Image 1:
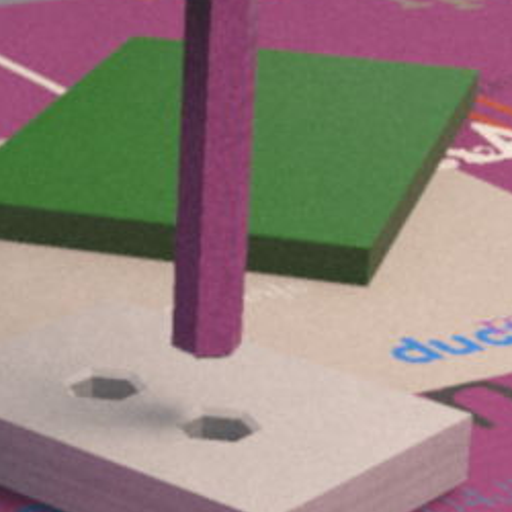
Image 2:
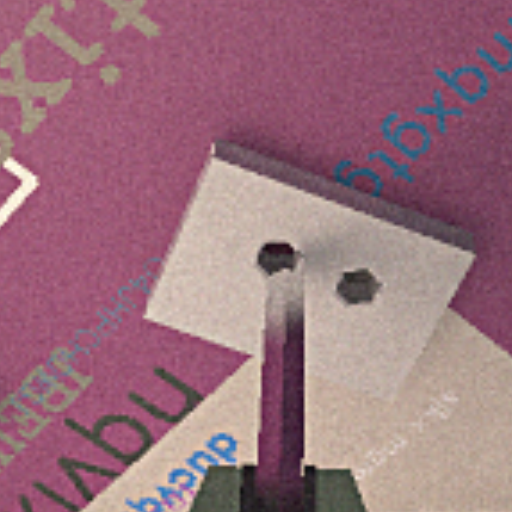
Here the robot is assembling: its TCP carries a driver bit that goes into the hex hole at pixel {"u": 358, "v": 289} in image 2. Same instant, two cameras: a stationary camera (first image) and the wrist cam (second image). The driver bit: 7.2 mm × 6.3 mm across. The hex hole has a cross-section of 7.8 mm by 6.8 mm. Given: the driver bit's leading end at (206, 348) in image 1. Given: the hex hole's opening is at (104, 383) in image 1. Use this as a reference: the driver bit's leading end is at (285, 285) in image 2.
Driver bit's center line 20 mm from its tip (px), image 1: (215, 156)
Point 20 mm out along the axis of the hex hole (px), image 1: (110, 203)
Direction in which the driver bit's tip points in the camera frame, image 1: [-0.02, 0.93, 0.37]
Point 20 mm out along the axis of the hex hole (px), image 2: (362, 357)
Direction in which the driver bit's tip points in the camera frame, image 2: [0.01, -0.44, 0.90]
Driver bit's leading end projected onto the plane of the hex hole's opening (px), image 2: (286, 259)
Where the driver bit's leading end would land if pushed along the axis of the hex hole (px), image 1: (202, 423)

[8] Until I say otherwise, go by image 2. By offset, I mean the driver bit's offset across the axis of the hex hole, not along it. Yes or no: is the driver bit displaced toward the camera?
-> Yes

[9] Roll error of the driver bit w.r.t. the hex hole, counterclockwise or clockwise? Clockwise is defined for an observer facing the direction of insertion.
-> Counterclockwise

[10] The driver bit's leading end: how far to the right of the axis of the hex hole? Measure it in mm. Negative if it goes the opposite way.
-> -12.3

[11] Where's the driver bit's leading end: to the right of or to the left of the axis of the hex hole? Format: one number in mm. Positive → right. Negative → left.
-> -12.3

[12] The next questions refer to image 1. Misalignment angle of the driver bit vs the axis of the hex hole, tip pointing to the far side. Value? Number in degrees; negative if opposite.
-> 0
